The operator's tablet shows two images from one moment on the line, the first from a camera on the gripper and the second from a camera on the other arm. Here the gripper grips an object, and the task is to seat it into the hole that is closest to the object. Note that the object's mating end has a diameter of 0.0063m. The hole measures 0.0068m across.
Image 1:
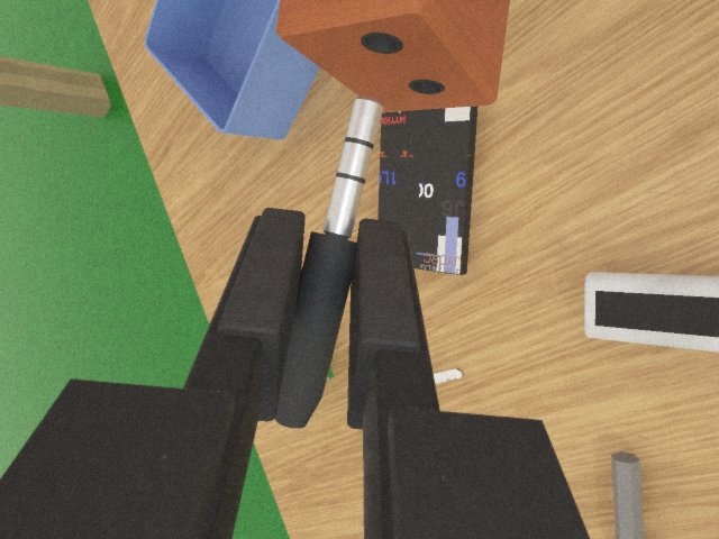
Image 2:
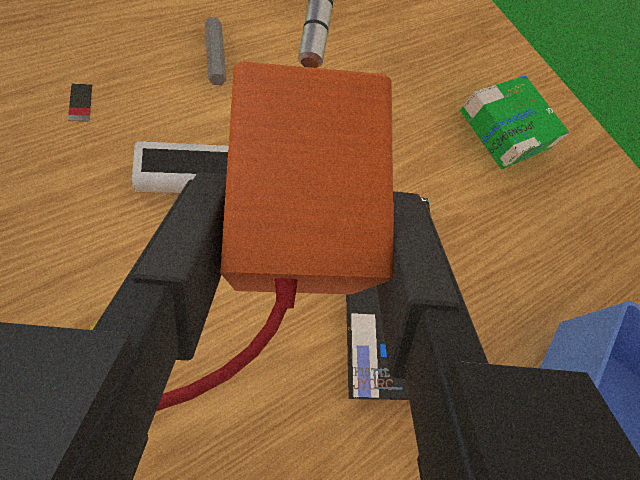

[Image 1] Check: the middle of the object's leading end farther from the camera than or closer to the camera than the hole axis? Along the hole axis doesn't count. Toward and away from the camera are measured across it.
Farther
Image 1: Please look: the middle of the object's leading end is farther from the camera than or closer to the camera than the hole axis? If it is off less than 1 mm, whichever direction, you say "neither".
Farther
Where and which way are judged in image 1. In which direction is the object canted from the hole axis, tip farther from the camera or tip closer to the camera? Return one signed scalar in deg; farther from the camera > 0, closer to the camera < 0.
-5
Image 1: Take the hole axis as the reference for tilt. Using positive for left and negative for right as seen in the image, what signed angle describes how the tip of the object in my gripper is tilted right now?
-6°
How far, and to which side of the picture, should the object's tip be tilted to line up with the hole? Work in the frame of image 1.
6° to the left
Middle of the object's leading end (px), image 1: (369, 99)
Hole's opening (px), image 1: (381, 43)
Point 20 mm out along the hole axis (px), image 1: (368, 142)
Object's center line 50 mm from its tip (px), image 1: (314, 326)
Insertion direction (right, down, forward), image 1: [0.13, -0.99, 0.01]
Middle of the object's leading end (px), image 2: (309, 63)
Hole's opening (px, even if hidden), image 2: (293, 86)
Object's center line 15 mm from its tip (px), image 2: (319, 11)
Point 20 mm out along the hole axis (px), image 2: (295, 10)
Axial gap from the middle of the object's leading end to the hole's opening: 0.009 m
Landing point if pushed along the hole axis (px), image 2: (308, 98)
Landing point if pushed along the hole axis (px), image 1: (375, 56)
